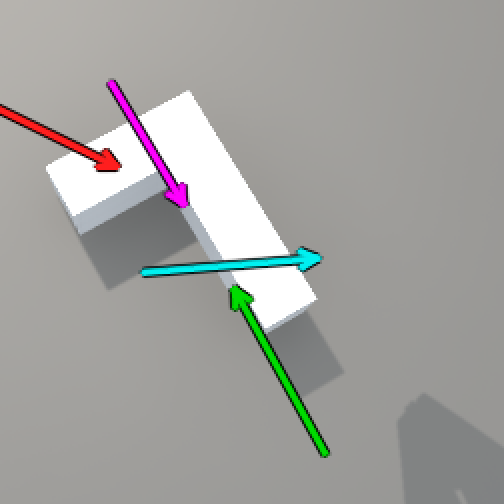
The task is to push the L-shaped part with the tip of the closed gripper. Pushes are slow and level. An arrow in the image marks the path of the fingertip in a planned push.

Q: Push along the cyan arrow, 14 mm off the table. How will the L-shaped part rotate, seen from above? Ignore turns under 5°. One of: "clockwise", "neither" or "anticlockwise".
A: anticlockwise
